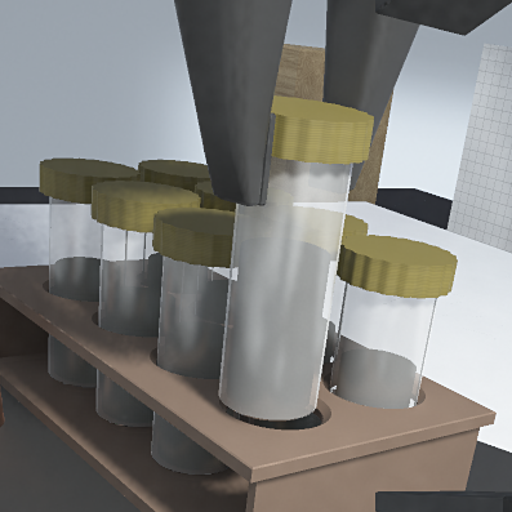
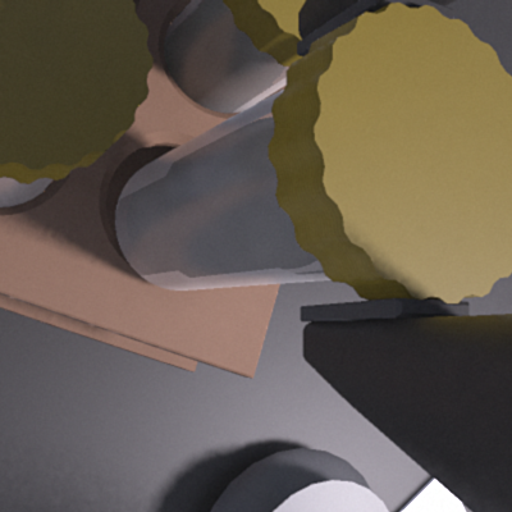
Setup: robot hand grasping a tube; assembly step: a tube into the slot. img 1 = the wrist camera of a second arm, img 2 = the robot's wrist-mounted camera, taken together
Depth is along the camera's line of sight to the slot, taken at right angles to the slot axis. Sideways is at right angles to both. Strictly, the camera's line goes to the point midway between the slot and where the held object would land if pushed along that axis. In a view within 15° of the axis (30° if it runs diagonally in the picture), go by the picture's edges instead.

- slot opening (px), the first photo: [275, 406]
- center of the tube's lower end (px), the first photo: [267, 401]
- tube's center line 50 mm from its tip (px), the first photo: [289, 217]
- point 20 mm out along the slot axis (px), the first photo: [284, 337]
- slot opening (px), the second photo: [173, 204]
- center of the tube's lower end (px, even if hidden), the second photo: [178, 223]
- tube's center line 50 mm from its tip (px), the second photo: [315, 183]
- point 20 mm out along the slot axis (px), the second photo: [212, 185]
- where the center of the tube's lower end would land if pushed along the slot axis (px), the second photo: [173, 225]
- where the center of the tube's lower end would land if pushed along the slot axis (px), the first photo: [266, 410]
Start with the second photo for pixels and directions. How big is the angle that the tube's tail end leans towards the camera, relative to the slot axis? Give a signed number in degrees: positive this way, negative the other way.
0
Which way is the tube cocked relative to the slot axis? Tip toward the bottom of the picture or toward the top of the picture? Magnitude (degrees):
up, 2 deg
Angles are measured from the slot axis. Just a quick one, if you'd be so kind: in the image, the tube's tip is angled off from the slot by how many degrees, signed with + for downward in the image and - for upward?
-2°
